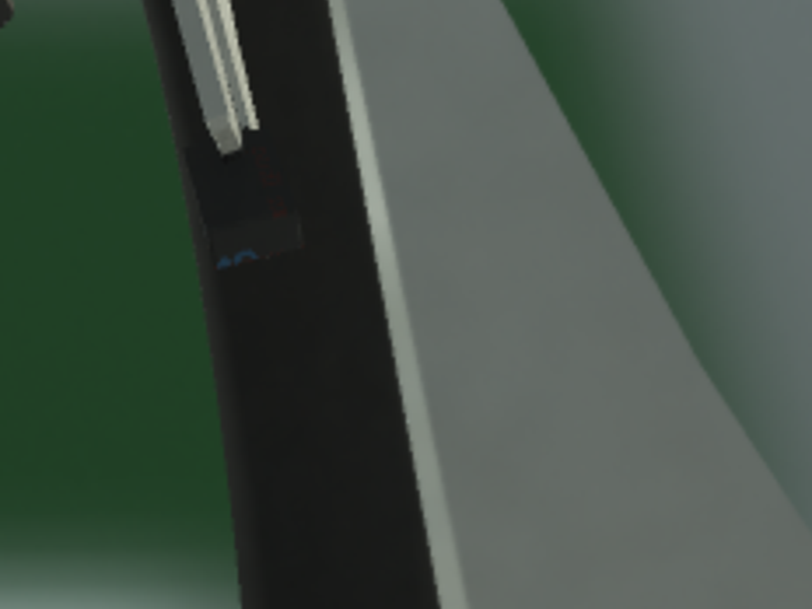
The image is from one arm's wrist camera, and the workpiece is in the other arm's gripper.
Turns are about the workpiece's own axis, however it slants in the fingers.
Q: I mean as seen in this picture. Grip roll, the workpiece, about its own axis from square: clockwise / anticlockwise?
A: Clockwise

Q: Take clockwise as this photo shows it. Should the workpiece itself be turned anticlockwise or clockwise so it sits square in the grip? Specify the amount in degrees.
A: 10.6 degrees anticlockwise

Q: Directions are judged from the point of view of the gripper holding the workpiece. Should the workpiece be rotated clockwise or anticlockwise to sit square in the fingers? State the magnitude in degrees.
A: 10.6 degrees clockwise

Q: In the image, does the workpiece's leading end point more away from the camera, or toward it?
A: Toward
